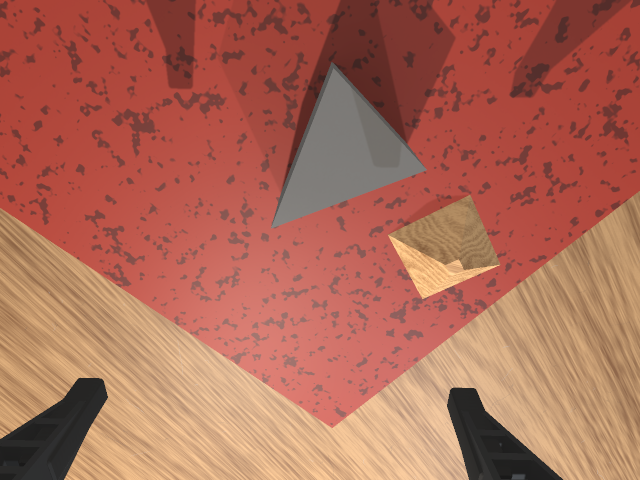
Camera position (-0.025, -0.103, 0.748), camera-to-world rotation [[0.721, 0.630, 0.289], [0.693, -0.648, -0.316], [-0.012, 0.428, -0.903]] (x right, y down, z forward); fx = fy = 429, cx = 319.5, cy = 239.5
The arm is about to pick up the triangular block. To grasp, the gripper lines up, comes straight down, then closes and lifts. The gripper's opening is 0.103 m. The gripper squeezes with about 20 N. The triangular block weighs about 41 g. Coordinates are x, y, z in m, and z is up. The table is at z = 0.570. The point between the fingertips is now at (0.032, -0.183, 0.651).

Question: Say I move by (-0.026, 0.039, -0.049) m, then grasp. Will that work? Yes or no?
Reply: Yes

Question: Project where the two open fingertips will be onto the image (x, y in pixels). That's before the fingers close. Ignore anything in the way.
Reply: (165, 191) and (453, 198)

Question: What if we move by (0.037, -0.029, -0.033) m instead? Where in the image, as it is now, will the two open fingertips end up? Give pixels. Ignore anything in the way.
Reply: (183, 414) and (430, 420)

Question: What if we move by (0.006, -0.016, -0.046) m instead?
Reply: (151, 333) and (399, 340)

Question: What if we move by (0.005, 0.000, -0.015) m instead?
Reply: (138, 363) and (445, 371)
